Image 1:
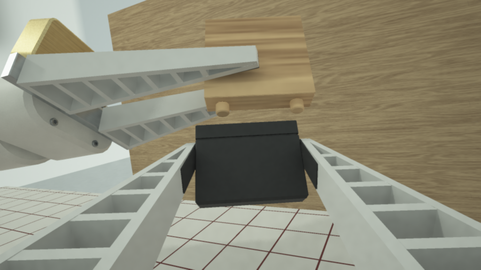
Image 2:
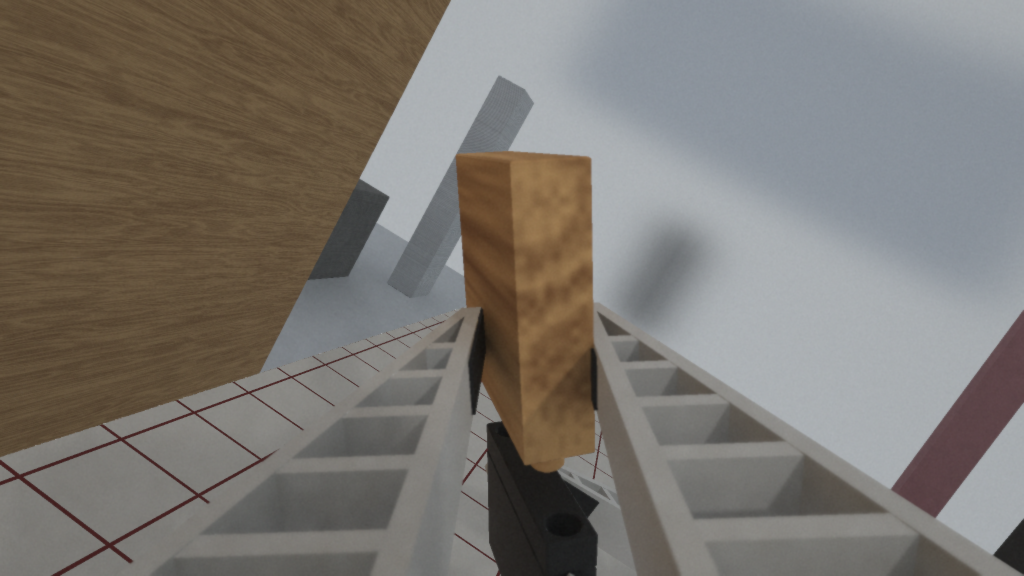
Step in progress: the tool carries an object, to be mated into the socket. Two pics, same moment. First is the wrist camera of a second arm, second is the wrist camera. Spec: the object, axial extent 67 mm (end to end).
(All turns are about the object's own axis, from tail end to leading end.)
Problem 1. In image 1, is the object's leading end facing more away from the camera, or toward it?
toward
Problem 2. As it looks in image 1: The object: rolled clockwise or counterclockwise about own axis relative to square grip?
clockwise
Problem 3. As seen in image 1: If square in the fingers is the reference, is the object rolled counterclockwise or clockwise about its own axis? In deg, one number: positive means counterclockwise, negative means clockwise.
-15.3
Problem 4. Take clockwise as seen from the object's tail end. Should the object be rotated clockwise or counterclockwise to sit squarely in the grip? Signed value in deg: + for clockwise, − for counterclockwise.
15.3
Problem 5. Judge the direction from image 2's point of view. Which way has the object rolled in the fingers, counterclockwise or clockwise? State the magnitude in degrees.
15.3 degrees counterclockwise
